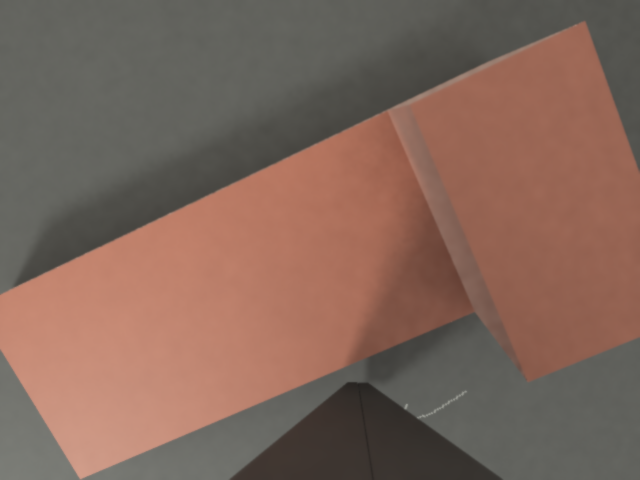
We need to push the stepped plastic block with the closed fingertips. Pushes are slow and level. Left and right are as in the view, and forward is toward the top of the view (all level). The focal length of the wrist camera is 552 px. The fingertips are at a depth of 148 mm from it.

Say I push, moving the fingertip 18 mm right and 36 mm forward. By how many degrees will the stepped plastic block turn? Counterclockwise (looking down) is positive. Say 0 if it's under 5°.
12

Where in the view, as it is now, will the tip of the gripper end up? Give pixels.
(428, 270)
